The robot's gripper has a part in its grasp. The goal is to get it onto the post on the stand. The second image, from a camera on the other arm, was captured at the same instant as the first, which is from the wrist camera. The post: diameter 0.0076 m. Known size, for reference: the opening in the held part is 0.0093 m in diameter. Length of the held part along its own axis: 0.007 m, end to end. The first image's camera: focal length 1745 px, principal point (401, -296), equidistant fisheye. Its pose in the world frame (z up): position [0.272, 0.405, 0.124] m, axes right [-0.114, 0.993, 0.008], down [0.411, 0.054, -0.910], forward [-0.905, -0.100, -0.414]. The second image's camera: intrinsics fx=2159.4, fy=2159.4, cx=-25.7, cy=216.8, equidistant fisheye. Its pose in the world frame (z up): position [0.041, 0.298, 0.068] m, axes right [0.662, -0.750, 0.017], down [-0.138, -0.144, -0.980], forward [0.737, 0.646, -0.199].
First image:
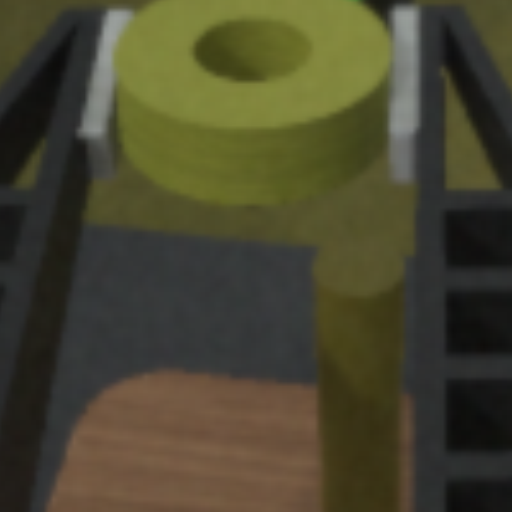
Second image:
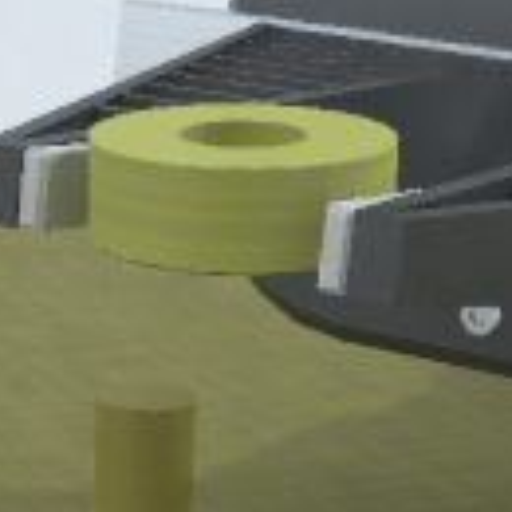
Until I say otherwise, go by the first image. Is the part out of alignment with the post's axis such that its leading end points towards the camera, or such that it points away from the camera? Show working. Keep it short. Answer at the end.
If it were straight, the part would be seen about 52° from end-on
It's seen about 55° from end-on
Its tail end leans 55 - 52 = 3° away from the camera, so its leading end points towards the camera
Answer: Towards
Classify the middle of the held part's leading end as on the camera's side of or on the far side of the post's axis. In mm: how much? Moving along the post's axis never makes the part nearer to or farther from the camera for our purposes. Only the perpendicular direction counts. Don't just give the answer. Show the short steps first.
The first image: leading end at (255, 126), post at (358, 265)
The second image: leading end at (241, 236), post at (146, 396)
Let g be the gap along the axis, d the offset away from the first image's camera, and s the offset to the right in the first image
s ≈ -8.0 mm
In the first image it looks 11.1 mm out along the axis: 0.73 g + 0.68 d + 0.03 s = 11.1
In the second image it looks 11.5 mm out along the axis: 0.96 g - 0.25 d + 0.12 s = 11.5
Solving: g = 13.5 mm, d = 2.1 mm
Answer: 2.1 mm to the far side
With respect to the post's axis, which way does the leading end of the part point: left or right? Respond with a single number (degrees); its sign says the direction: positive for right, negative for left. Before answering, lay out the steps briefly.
Leading end at (255, 126)
10 mm back along its center line: (251, 19)
If it were straight, that would be at (250, 23)
The difference has a component of 0.6 px right
At about 13.08 px/mm, that's 0.6 / 13.08 = 0.0 mm
Its tail end leans asin(0.0 / 10) = 0° that way
Answer: 0
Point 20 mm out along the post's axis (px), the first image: (357, 74)
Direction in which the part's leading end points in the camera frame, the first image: [-0.01, 0.93, 0.36]
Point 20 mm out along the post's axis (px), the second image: (155, 130)
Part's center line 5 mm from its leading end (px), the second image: (242, 166)
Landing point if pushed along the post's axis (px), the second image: (232, 420)
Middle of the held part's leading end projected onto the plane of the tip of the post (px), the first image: (261, 251)
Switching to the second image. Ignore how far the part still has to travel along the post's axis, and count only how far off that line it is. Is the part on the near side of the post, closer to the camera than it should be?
Yes
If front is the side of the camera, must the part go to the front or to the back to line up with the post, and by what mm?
To the back, 5.3 mm.
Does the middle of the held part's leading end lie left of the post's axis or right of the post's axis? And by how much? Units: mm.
6.4 mm right
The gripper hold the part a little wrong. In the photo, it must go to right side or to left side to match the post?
Left side
